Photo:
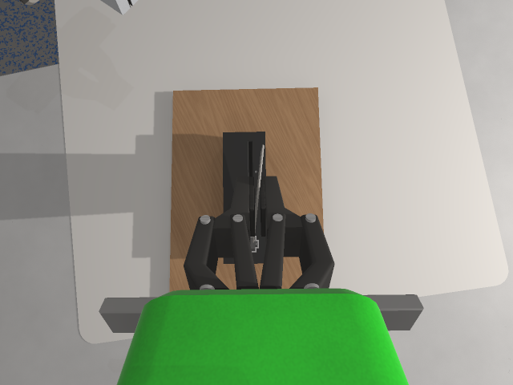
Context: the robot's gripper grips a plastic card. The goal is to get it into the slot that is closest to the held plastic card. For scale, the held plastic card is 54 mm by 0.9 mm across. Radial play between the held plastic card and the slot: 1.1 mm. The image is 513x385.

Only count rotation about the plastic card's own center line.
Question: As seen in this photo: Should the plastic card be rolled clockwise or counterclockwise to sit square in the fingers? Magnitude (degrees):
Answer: Counterclockwise, 7 deg

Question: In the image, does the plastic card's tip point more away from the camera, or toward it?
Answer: Away
